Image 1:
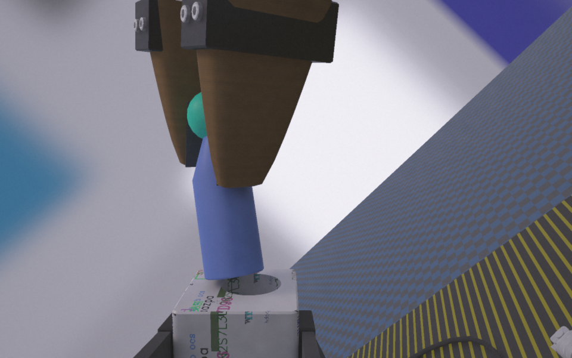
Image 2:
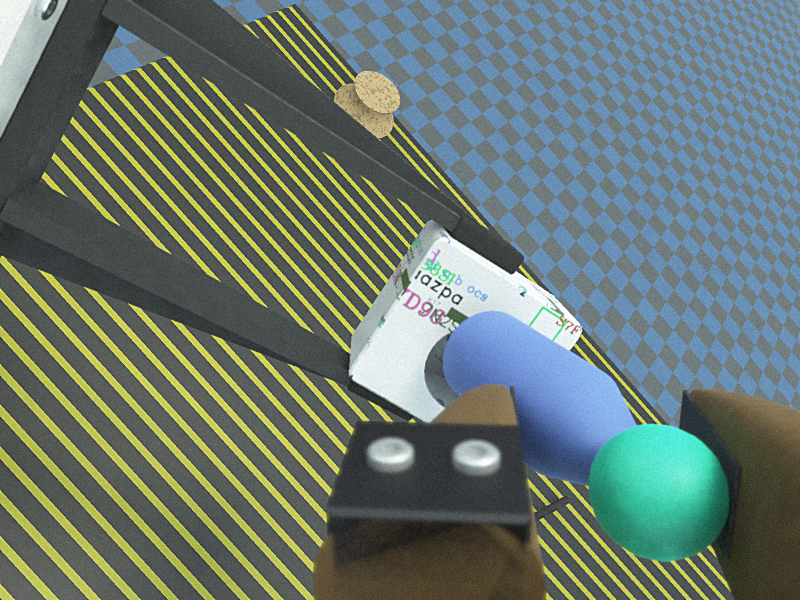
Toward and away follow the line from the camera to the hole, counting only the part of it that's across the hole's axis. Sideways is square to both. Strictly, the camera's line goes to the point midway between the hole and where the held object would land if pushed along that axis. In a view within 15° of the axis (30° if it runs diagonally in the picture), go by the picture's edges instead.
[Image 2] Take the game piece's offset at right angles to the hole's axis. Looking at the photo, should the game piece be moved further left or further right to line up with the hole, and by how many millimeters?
Further left, 4.3 mm
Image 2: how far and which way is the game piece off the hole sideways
4.3 mm right
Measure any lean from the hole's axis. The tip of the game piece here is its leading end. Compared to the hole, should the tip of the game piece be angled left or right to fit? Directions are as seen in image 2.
Right.
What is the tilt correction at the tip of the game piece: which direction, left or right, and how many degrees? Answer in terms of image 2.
Right, 14°
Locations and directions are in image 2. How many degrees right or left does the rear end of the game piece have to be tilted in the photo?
14° left.
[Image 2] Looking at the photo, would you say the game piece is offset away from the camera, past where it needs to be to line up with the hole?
No
